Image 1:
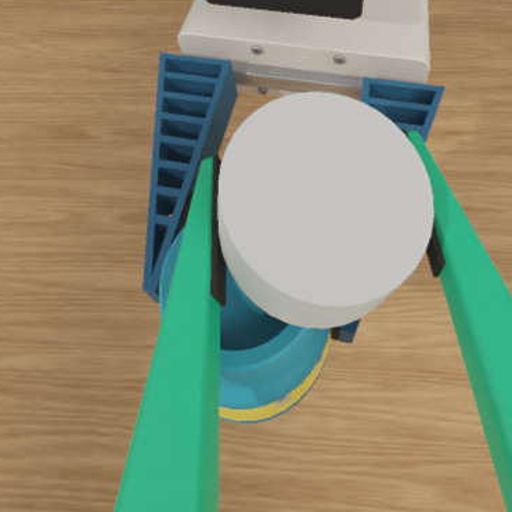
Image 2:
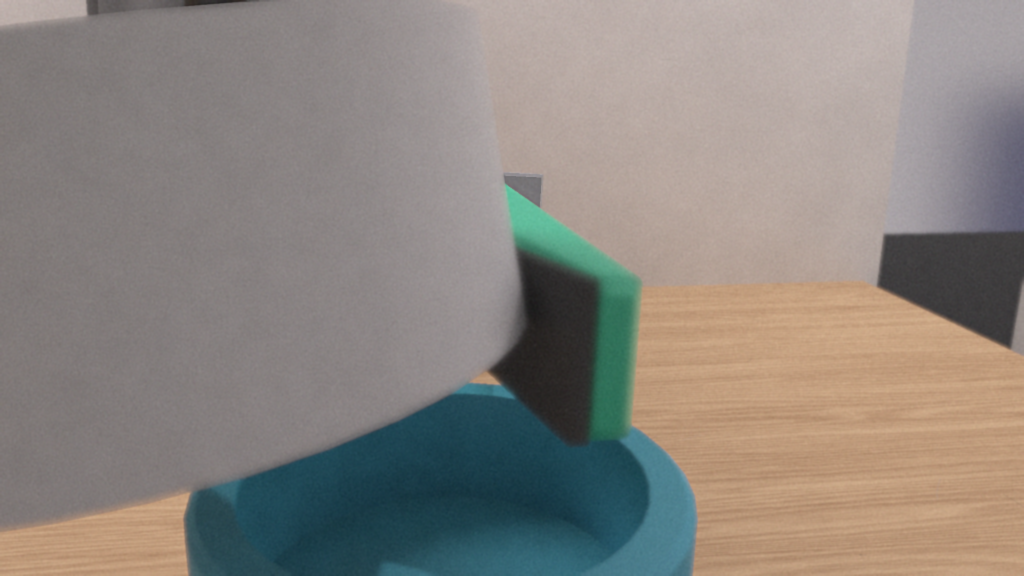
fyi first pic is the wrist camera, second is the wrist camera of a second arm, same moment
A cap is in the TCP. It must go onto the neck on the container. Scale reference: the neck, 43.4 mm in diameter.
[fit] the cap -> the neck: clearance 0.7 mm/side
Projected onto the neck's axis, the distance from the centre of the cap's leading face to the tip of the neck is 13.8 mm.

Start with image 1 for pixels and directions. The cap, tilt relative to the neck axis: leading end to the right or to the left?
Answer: left
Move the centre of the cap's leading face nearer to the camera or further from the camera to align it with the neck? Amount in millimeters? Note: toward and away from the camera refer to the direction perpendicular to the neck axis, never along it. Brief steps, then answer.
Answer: Image 1: leading end at (312, 216), neck at (241, 270)
Image 2: leading end at (189, 372), neck at (445, 475)
Let g be the gap along the axis, d the offset away from image 1's camera, and s the offset to the right in image 1
s ≈ 20.1 mm
In image 1 it looks 6.3 mm out along the axis: 0.39 g + 0.9 d - 0.17 s = 6.3
In image 2 it looks 7.4 mm out along the axis: 0.88 g - 0.46 d - 0.13 s = 7.4
Solving: g = 13.9 mm, d = 4.8 mm
Answer: nearer, 4.8 mm
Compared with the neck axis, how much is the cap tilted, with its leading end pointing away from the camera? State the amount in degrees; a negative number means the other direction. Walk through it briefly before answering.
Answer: Leading end at (312, 216)
20 mm back along its center line: (326, 183)
If it were straight, that would be at (312, 173)
The difference has a component of 11.2 px nearer to the camera
At about 3.99 px/mm, that's 11.2 / 3.99 = 2.8 mm
Its rear end leans asin(2.8 / 20) = 8° that way, so its leading end points further from the camera
Answer: 8
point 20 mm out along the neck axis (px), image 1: (233, 234)
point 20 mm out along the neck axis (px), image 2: (444, 254)
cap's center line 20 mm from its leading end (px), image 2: (122, 87)
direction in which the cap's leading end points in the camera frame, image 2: [0.16, 0.97, 0.19]
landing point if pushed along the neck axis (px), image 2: (205, 543)
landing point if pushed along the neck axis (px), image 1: (312, 241)
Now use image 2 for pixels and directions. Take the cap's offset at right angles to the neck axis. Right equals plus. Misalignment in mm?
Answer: -19.3 mm
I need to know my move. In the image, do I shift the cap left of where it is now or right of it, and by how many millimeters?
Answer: Right of it, 19.3 mm
